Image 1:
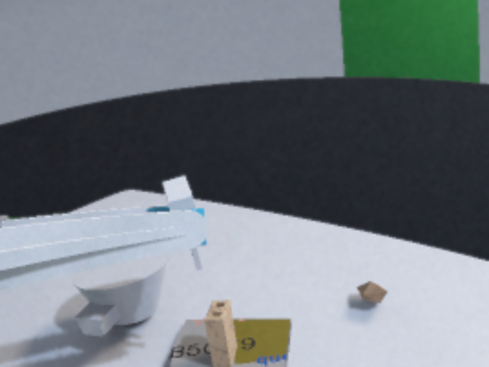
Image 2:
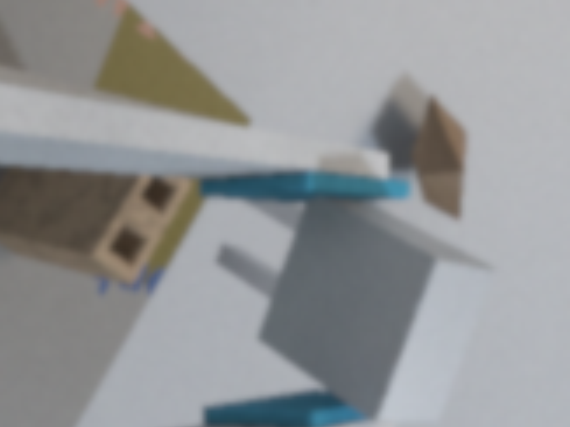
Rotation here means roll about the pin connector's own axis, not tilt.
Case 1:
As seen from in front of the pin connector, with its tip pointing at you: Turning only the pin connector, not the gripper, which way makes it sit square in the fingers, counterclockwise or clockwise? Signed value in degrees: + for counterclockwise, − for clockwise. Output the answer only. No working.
-9
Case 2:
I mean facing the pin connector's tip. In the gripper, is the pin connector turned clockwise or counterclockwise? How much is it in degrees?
Counterclockwise, 9°
